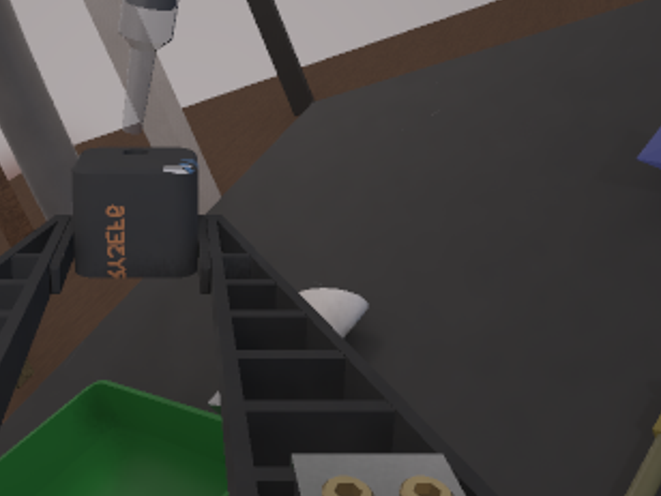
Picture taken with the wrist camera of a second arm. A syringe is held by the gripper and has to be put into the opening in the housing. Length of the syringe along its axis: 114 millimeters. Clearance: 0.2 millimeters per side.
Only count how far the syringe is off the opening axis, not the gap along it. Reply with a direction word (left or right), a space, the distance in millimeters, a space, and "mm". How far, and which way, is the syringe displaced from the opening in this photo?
left 0.8 mm
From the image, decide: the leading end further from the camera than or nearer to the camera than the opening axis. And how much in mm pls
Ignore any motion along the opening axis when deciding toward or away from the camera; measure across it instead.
Unclear from this view: probably between 1.0 mm nearer and 9.0 mm further. I'd look again from closer, or from another side.
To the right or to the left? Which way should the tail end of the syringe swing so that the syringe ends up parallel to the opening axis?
Left
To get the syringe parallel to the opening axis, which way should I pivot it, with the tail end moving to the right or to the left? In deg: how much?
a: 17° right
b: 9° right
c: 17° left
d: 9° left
d
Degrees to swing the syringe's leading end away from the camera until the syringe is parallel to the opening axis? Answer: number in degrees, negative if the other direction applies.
-12
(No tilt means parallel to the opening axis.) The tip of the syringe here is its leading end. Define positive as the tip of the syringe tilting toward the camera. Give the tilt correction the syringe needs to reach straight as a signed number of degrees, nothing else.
12
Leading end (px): [131, 129]
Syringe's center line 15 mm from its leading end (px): [140, 68]
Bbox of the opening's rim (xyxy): [122, 149, 148, 154]
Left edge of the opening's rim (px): [122, 152]
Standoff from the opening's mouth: 4.4 mm
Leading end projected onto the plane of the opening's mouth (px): [132, 148]
